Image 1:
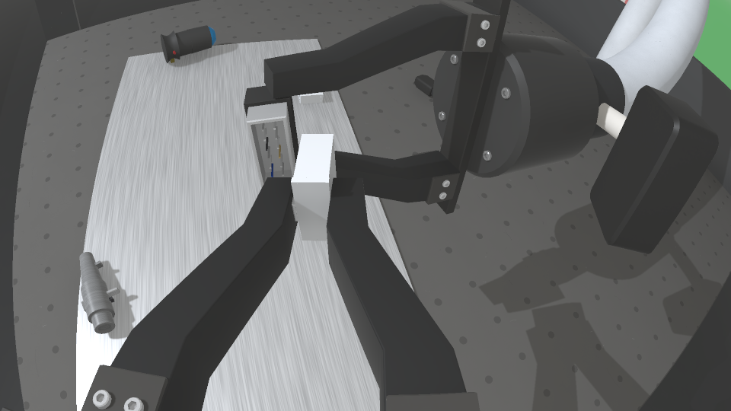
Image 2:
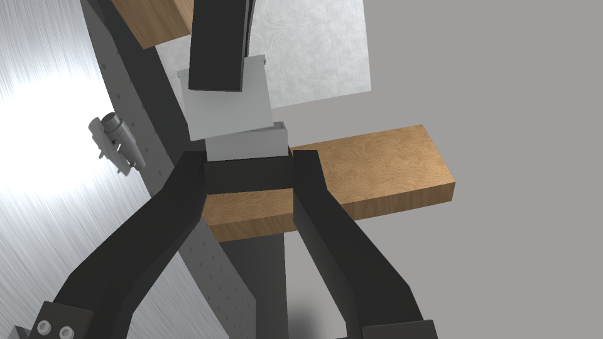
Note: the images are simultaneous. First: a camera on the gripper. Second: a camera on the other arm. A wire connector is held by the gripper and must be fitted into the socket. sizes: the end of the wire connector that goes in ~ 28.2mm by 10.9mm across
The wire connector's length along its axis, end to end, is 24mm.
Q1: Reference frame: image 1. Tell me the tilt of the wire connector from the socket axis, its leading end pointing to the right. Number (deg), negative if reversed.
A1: 9.5
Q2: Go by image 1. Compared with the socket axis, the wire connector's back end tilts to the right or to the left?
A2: Left
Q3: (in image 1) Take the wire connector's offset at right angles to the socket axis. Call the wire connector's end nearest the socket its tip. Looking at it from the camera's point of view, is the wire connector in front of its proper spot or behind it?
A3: behind
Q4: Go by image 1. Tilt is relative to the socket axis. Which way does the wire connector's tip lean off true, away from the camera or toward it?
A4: Toward
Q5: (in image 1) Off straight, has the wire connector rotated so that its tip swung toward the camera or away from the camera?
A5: Toward the camera
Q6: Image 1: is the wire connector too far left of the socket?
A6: no
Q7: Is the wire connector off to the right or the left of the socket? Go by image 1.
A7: It's off to the right.
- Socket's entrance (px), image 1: x=273, y=156
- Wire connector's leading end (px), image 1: x=320, y=163
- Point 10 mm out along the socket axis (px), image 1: x=272, y=172
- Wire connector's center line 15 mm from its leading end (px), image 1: x=316, y=193
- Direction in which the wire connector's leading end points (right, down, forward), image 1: [0.01, -0.76, 0.65]
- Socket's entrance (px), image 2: x=246, y=127
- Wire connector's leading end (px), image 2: x=233, y=132
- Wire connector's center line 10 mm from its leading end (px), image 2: x=228, y=104
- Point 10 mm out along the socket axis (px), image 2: x=244, y=102
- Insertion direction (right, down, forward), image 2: [0.03, 0.93, 0.36]
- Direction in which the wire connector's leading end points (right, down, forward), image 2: [0.15, 0.97, 0.20]
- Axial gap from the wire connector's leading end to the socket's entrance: 3 mm
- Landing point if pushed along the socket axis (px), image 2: x=233, y=139
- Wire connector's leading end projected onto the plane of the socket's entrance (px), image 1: x=320, y=159
